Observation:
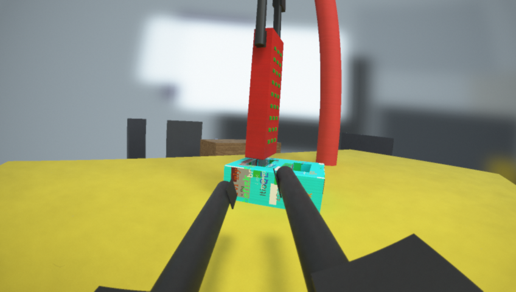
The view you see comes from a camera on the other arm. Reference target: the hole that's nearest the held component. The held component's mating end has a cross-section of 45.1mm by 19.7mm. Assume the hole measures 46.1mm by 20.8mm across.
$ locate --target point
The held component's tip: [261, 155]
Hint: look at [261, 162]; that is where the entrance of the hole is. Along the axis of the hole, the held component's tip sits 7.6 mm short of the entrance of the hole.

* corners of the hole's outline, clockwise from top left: [244, 164], [258, 158], [275, 160], [264, 167]
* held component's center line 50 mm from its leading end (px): [265, 109]
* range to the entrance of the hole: 22.9 cm
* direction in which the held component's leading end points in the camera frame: [-0.07, 0.99, 0.15]
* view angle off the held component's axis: 79°
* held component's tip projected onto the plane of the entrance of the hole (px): [261, 162]
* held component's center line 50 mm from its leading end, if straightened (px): [265, 109]

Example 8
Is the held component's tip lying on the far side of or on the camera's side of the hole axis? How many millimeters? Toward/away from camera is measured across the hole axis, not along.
Can't tell exactly from this view: probably between 10.0 mm to the camera's side and 16.0 mm to the far side. A closer look or another angle would help.

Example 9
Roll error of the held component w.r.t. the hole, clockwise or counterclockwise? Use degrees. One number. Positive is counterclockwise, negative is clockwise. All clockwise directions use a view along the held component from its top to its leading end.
-3

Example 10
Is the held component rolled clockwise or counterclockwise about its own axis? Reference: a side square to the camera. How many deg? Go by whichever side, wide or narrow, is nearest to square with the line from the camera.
clockwise, 19°

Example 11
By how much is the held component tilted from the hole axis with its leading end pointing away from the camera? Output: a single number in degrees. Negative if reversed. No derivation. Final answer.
3

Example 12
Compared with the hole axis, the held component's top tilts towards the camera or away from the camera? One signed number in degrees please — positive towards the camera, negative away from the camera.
3
